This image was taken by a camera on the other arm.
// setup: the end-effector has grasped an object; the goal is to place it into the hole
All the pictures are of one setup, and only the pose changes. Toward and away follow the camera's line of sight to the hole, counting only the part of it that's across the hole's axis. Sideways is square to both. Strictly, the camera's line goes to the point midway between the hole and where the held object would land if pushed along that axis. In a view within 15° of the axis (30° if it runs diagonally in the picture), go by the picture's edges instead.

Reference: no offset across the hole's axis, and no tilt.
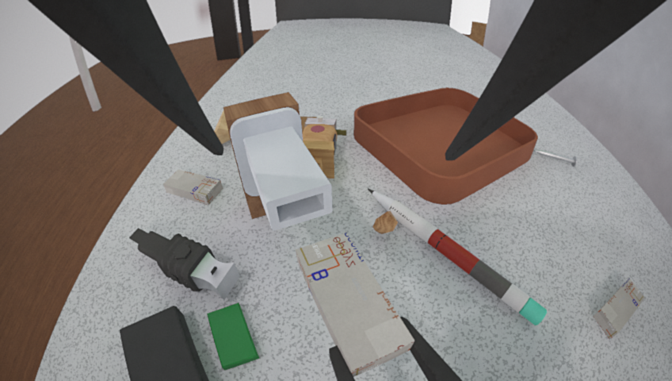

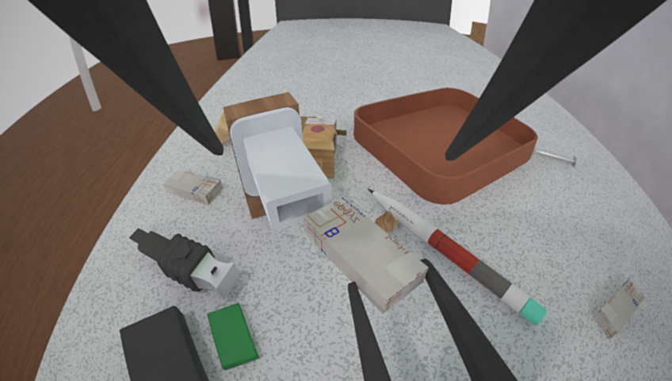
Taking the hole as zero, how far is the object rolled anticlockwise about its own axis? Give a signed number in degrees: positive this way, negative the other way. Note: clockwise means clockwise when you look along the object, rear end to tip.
-2

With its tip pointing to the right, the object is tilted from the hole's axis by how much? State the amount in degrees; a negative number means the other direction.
-13

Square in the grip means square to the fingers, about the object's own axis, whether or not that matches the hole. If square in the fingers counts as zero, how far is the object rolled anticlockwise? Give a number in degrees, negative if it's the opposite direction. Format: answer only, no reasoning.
-9

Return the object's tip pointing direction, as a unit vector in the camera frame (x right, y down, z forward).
[-0.61, -0.50, 0.62]

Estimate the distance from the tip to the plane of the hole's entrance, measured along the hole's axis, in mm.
7.3 mm

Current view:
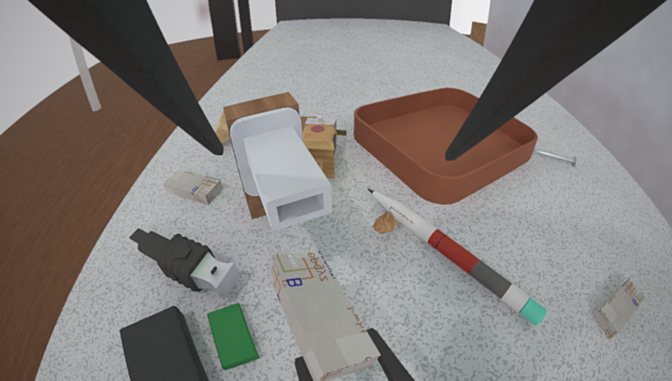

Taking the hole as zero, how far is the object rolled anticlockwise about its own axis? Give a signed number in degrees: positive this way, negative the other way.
-21

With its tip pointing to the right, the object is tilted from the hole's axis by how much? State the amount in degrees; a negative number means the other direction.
-1

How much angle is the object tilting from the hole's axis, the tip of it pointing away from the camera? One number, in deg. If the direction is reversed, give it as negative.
1

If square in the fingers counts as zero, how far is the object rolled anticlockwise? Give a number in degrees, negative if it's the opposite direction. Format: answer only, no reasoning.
-21

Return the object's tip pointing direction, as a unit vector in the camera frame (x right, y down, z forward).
[-0.42, -0.58, 0.70]

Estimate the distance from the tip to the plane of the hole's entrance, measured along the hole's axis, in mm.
21.4 mm

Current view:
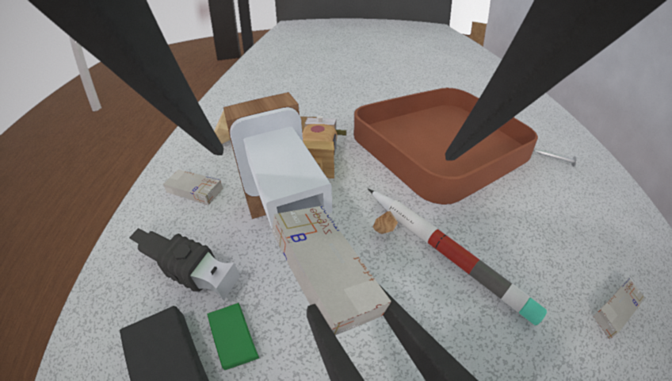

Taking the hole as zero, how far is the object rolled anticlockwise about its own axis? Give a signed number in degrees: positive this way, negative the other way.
-14

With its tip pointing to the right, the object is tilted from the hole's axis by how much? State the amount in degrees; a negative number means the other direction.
-4

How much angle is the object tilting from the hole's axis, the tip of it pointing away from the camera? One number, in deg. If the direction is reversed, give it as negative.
-2

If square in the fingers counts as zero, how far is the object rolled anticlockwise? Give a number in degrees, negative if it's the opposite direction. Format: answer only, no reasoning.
0

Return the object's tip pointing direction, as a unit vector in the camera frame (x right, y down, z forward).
[-0.47, -0.59, 0.65]

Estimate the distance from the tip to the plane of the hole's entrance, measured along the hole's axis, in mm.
10.4 mm

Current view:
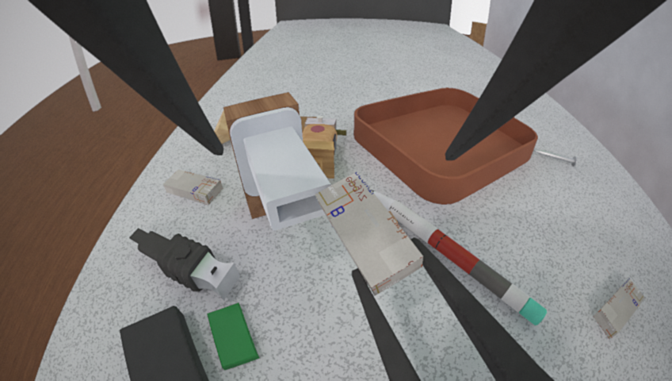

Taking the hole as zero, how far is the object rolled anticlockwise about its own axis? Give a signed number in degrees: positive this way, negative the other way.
16

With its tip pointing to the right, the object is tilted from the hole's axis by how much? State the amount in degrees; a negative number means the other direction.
0

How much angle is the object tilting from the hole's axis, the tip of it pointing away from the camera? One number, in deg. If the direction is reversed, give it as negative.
-4

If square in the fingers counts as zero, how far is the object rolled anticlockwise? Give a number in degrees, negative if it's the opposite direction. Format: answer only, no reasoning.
0

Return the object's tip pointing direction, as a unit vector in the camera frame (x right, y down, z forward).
[-0.43, -0.63, 0.65]

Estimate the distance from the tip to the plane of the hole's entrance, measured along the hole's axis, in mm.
0.6 mm

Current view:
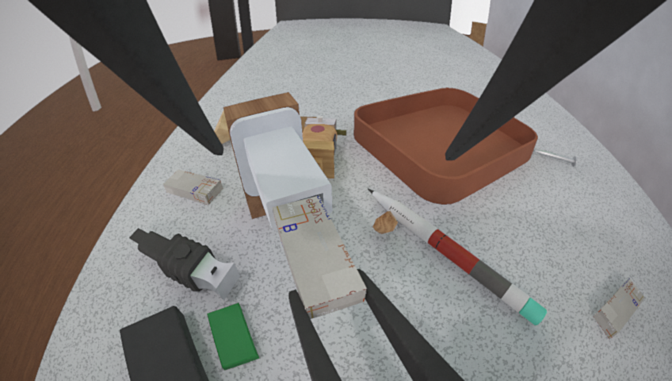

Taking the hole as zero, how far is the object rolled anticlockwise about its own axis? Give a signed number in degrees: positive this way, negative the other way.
-1

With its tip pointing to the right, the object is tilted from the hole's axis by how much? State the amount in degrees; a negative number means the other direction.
3

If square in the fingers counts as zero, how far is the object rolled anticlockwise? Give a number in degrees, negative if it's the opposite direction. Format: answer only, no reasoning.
5

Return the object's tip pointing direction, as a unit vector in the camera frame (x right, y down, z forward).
[-0.35, -0.61, 0.71]

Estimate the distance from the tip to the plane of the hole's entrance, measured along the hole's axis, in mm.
0.9 mm

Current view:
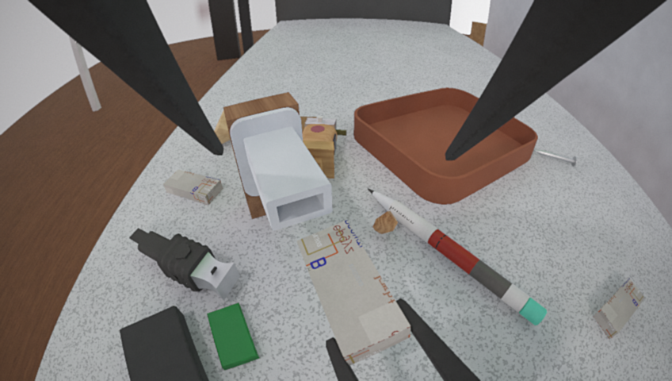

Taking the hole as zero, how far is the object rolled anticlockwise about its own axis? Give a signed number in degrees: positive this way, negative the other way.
10

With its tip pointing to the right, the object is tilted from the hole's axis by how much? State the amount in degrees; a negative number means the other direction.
2

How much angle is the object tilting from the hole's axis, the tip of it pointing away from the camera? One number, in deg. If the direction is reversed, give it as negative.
5

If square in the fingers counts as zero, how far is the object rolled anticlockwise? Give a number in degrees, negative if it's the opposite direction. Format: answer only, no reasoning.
-5

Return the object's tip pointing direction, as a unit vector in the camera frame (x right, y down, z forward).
[-0.35, -0.56, 0.75]

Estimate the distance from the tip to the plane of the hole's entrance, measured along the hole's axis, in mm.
21.0 mm

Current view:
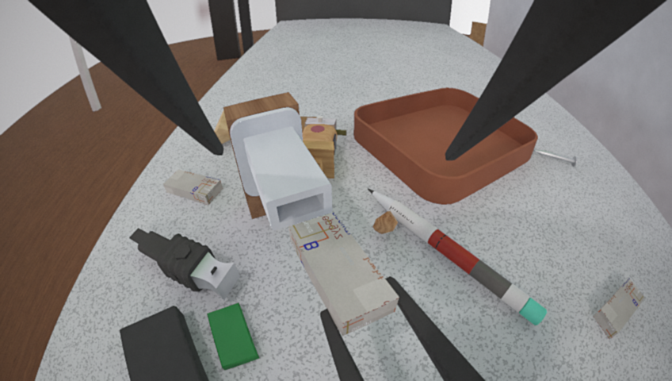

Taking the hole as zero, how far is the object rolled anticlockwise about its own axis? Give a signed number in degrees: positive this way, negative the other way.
-3

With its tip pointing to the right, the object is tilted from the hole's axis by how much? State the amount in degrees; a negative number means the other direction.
-4

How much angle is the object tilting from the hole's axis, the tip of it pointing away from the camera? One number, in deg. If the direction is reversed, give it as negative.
3

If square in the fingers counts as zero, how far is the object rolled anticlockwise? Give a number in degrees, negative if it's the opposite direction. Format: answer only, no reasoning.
-16

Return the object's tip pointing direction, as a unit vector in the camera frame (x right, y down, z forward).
[-0.44, -0.53, 0.73]

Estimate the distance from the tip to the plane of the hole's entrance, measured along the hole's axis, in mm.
9.2 mm
